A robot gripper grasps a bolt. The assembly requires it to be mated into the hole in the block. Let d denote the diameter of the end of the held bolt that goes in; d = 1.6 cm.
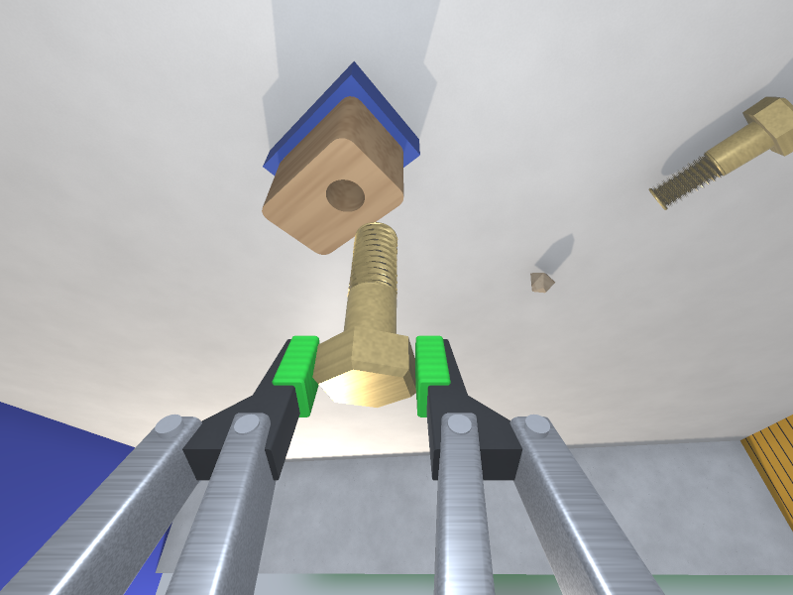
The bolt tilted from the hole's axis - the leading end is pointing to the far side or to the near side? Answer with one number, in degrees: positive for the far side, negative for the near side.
0
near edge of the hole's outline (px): (346, 179)

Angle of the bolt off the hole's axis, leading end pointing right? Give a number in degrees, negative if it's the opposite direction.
0
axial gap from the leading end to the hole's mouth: 29.3 mm
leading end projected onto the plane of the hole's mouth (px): (379, 189)
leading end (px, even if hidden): (376, 237)
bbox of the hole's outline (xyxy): [325, 179, 364, 211]

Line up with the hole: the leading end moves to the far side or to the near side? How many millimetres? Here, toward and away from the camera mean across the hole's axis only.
far side, 6.0 mm
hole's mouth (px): (345, 196)
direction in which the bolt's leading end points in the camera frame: [0.00, -0.78, 0.62]
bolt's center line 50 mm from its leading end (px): (368, 360)
